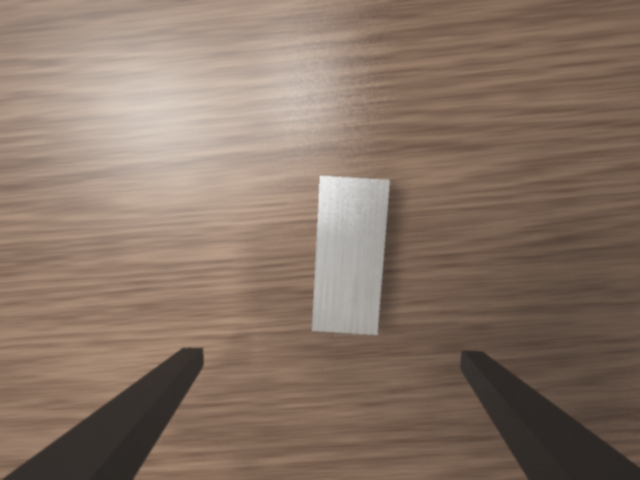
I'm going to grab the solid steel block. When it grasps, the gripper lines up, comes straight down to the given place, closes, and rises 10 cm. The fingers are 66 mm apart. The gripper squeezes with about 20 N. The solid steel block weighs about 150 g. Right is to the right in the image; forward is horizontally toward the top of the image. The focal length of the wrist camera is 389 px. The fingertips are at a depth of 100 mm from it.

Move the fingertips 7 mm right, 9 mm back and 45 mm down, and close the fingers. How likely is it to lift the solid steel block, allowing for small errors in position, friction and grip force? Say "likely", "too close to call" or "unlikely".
too close to call

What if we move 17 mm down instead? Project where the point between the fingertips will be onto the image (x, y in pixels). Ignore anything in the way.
(331, 331)
